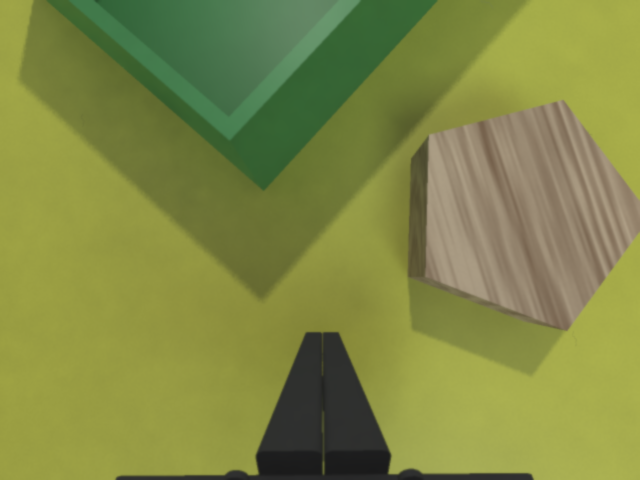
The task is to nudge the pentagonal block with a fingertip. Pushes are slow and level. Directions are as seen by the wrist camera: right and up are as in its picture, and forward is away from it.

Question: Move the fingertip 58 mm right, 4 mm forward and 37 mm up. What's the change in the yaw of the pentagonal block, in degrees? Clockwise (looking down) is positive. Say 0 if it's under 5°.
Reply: 0

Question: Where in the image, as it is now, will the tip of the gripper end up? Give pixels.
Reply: [489, 225]
